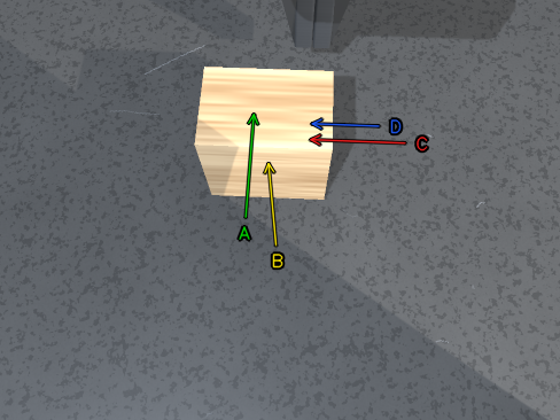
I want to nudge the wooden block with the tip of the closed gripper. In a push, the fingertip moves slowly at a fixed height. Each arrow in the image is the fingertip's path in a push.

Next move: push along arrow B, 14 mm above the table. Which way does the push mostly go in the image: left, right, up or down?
up

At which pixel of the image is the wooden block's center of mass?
(268, 137)

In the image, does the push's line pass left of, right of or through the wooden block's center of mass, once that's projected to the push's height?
Through it

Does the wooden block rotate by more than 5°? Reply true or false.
false
